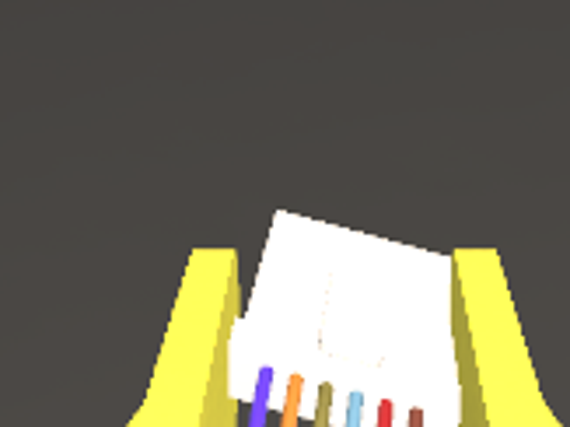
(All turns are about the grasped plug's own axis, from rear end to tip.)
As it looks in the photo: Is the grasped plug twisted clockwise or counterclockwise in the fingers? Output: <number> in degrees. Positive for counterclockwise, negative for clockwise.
-14
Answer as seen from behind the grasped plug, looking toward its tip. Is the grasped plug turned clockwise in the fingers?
Yes
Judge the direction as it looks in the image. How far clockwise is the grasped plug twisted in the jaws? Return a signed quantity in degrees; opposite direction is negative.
14
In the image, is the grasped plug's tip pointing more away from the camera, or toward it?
Away
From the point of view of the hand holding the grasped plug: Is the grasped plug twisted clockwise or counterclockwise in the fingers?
Clockwise
